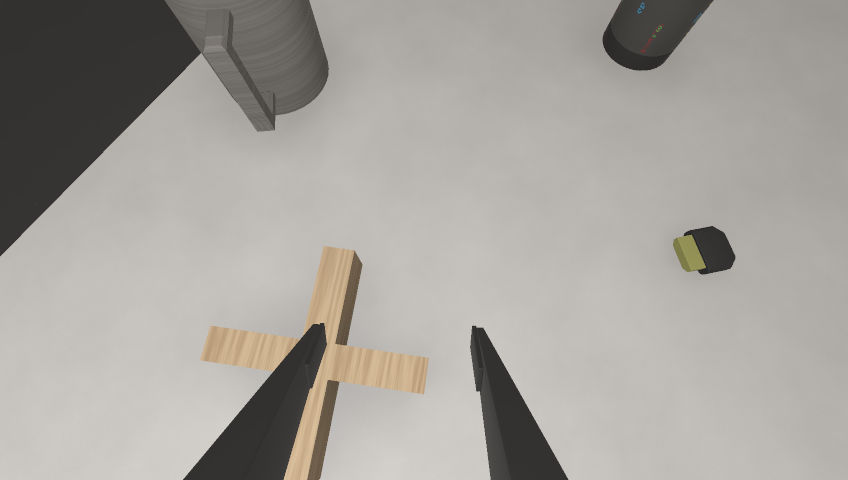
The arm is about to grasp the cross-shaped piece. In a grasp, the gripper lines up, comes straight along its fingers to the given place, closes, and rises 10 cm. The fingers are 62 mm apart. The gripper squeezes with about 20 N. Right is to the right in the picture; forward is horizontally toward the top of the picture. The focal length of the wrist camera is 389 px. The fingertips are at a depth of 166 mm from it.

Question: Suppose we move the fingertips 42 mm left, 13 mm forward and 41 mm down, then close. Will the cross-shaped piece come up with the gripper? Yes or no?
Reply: No

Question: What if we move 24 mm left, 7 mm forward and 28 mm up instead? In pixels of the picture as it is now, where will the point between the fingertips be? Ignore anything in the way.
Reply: [329, 310]

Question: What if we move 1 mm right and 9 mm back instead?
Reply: [400, 357]

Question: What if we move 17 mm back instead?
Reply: [397, 377]

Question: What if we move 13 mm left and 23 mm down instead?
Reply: [375, 339]

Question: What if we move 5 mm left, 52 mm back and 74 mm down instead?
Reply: [394, 440]

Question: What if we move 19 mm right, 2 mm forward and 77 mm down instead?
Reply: [436, 341]

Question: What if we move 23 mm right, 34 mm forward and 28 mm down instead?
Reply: [446, 272]

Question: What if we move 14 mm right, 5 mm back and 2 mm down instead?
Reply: [430, 347]
